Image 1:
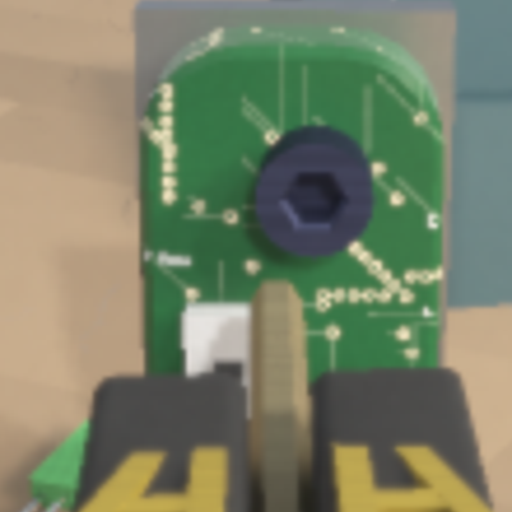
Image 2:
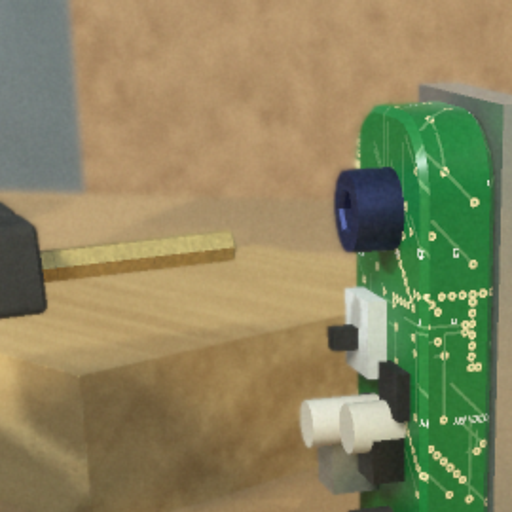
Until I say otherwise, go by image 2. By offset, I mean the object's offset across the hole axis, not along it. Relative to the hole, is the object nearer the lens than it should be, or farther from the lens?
Farther

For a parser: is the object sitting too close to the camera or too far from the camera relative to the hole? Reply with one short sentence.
It is too far from the camera.

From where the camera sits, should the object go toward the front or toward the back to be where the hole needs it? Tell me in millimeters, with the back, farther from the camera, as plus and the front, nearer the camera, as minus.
-2.9 mm

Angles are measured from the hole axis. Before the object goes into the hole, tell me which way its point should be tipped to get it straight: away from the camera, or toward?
Toward

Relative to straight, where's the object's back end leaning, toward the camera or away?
It's leaning toward the camera.

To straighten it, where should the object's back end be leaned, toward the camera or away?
It should be leaned away from the camera.

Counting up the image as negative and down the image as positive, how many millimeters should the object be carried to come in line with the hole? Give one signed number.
-2.7 mm

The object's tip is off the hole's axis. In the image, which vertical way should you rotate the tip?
Down
